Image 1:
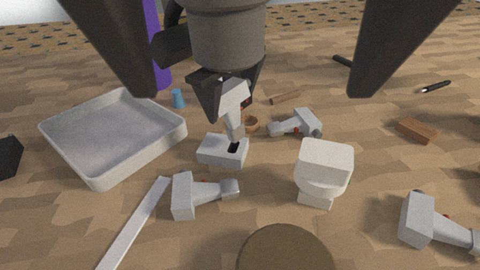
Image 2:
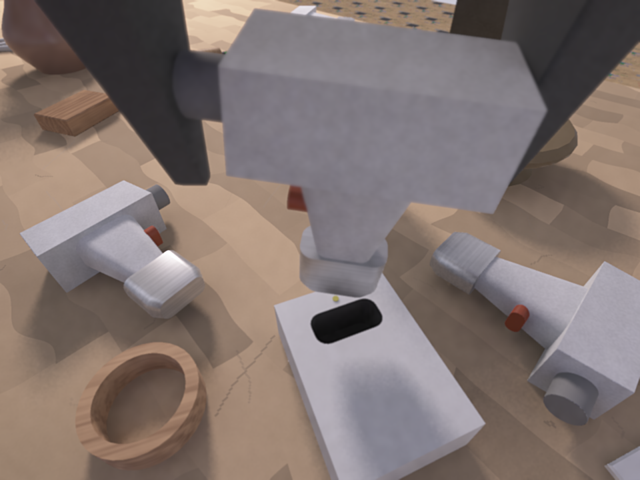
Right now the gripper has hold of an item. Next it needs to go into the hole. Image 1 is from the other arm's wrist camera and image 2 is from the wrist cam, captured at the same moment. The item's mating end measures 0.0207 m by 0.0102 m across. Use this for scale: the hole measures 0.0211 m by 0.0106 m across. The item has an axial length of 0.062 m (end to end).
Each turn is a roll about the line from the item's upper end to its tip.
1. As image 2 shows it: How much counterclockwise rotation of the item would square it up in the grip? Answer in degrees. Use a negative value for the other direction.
7

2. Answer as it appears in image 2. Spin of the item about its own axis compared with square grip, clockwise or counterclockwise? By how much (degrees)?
Clockwise, 7°
